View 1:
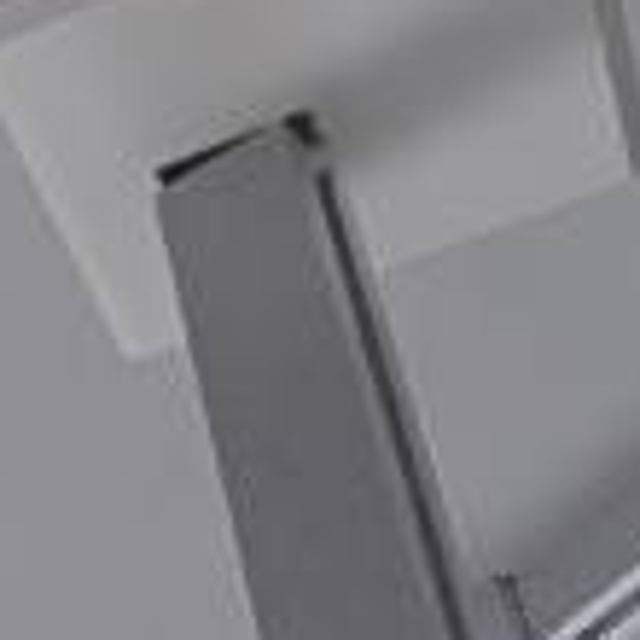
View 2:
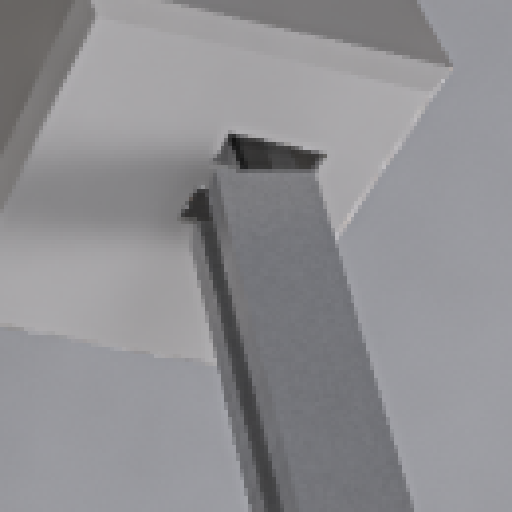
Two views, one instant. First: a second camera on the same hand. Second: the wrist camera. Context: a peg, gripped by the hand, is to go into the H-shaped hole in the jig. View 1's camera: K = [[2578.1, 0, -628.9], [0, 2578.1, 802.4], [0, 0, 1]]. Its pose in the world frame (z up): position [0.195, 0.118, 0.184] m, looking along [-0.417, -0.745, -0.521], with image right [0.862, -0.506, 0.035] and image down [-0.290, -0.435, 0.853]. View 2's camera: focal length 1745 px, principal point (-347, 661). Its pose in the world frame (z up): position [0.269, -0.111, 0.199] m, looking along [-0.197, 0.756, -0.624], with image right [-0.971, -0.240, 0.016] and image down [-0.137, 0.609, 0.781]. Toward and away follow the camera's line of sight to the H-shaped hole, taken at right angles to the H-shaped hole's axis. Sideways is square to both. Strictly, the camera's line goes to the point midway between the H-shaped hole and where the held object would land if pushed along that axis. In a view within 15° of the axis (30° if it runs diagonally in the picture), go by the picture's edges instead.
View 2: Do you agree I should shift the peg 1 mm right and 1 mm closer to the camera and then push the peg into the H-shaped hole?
No. Tilt the peg's tail end 4 degrees right and 4 degrees closer to the camera, pivoting on its leading end. Roll it 14 degrees clockwise, as seen from its tail end. Then make that move, and slide it straight in.

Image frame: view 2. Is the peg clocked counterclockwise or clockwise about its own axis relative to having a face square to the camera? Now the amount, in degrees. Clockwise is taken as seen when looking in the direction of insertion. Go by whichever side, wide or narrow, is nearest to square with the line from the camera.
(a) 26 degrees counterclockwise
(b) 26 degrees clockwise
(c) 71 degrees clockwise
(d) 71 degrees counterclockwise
b

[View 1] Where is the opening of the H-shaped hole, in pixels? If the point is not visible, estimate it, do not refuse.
(251, 187)

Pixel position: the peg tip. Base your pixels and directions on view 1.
(251, 197)

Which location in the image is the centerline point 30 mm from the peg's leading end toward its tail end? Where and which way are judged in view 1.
(342, 528)

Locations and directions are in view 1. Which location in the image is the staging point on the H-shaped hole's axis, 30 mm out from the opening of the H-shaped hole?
(354, 540)

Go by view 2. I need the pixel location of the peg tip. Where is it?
(250, 208)

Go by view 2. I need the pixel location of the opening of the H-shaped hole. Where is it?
(251, 187)

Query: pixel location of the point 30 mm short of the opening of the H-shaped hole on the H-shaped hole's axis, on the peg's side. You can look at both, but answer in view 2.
(331, 400)

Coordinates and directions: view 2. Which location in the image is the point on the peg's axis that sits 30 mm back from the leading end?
(312, 448)

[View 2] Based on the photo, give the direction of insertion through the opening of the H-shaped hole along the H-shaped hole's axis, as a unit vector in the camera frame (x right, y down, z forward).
[-0.02, -0.78, 0.62]

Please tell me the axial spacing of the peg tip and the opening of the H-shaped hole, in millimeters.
2 mm

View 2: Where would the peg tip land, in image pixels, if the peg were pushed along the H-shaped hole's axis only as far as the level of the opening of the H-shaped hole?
(246, 196)

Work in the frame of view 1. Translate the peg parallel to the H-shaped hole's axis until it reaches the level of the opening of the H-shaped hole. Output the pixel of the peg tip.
(245, 178)
